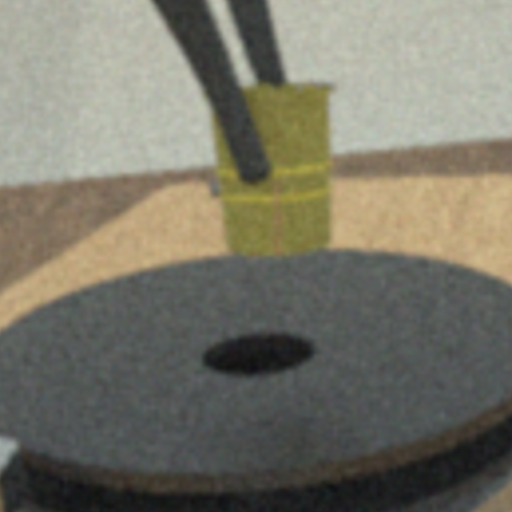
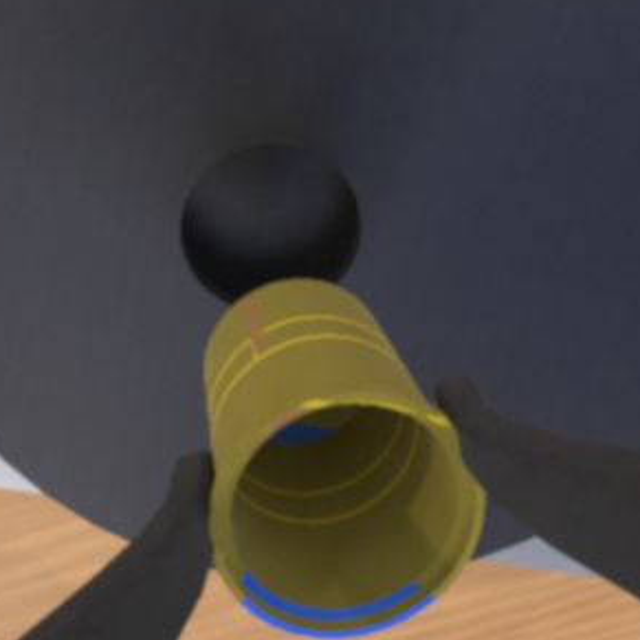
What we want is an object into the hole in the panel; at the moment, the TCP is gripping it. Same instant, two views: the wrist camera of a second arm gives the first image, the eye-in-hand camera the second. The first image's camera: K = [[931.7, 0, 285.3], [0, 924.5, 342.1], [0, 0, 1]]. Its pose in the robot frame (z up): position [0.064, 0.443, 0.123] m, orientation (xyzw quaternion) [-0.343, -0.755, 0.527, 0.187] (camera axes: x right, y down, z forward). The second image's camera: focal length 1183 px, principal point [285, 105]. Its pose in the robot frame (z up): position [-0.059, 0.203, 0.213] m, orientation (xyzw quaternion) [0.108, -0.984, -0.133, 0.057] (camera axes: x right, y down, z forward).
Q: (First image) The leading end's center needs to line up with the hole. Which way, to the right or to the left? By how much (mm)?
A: left, 8 mm

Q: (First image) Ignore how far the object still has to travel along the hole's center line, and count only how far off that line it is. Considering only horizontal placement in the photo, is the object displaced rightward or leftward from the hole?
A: It's displaced rightward.

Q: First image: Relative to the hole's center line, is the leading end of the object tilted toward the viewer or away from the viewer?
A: toward

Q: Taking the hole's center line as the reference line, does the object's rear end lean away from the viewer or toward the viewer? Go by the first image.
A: away

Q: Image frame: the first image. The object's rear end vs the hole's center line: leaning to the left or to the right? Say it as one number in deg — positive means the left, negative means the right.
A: -1

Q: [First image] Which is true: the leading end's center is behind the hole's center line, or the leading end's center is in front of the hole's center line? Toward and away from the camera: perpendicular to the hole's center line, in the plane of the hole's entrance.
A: in front

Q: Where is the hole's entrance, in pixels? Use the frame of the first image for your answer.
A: [258, 353]

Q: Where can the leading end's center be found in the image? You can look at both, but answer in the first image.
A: [278, 244]

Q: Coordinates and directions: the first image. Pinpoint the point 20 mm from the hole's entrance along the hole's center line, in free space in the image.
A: [251, 282]

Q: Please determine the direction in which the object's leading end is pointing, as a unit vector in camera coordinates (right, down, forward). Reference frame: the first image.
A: [0.06, 0.95, 0.31]

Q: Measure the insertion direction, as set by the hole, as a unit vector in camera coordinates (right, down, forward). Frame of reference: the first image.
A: [0.08, 0.92, 0.37]

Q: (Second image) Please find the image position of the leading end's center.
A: [295, 363]

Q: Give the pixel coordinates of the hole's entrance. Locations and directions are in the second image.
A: [271, 230]

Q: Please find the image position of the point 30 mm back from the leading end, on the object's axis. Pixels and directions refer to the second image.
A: [335, 478]

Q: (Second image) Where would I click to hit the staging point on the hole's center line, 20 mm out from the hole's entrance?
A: [280, 279]

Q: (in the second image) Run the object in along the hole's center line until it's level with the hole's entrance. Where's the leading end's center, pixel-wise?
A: [278, 276]

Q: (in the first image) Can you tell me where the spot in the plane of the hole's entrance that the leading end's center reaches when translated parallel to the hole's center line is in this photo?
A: [288, 356]
